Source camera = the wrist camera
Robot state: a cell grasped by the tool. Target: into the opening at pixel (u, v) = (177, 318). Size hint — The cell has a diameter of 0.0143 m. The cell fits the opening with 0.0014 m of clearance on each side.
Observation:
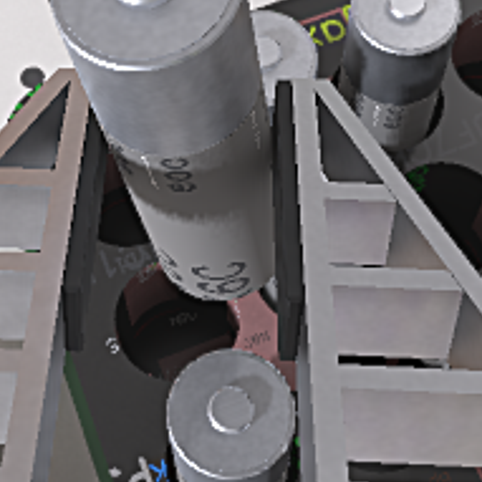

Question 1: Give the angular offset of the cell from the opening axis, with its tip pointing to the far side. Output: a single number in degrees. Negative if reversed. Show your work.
If it were straight, the cell would be seen about 21° from end-on
It's seen about 22° from end-on
Its upper end leans 22 - 21 = 1° to the far side, so its tip points to the near side
Answer: -1
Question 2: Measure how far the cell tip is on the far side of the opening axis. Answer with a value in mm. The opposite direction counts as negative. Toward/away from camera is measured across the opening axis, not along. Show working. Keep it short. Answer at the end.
Tip at x=222, y=237, opening at x=177, y=318
Gap along the axis ≈ 39.0 mm
Pushed straight in, it lands at x=225, y=344
Its miss has a component of 30.1 px to the near side
Scale that way ≈ 7.23 px/mm
Offset = 30.1 / 7.23 = 4.2 mm
Answer: -4.2
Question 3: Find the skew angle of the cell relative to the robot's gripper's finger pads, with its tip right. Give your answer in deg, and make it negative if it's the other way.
+9
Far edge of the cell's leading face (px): x=216, y=177
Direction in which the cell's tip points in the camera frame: [0.14, 0.49, 0.86]
